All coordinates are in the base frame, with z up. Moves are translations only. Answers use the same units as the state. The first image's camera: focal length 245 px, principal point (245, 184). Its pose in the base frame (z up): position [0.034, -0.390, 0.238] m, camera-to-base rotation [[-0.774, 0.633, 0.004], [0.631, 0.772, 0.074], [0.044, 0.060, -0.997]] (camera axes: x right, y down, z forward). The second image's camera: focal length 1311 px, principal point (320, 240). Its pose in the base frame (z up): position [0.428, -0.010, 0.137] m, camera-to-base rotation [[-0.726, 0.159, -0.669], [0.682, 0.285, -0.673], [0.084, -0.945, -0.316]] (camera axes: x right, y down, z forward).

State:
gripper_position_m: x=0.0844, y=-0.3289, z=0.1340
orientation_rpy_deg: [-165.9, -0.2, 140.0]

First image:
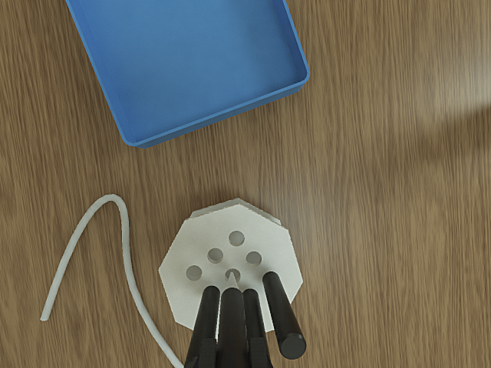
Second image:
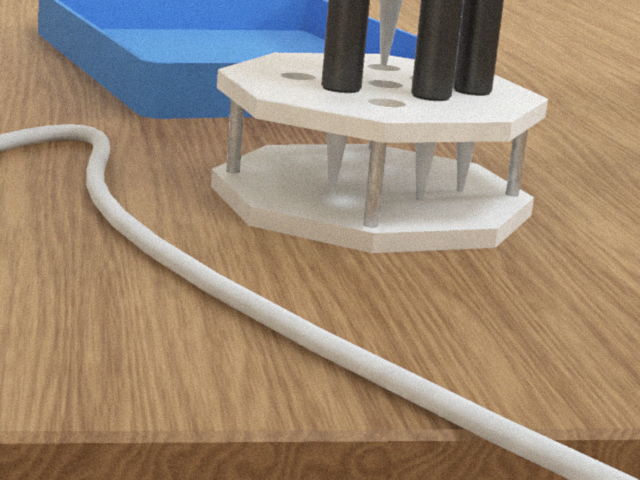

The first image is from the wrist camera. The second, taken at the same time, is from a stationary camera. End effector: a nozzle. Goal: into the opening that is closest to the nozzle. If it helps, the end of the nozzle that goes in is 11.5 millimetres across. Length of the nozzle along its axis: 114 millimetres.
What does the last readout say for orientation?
[-165.9, -0.2, 140.0]
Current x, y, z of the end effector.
x=0.0844, y=-0.3289, z=0.1340
